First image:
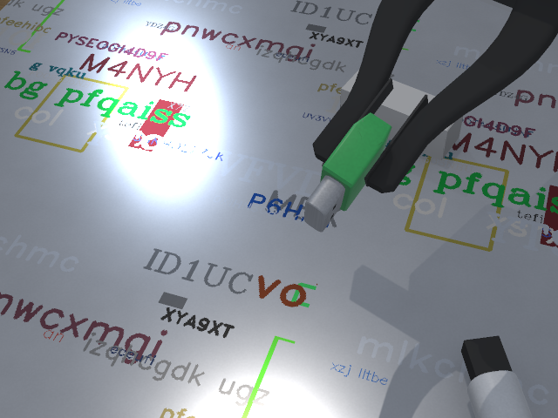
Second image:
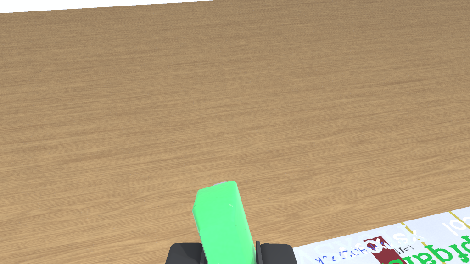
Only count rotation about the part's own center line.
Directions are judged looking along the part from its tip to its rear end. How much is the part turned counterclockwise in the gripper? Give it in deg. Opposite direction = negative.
-16
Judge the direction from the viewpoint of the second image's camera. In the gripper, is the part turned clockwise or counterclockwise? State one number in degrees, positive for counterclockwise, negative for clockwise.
16
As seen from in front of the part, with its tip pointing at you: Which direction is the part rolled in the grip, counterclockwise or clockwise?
Clockwise
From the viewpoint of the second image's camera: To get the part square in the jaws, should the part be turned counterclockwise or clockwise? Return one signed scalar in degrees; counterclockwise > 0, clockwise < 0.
-16
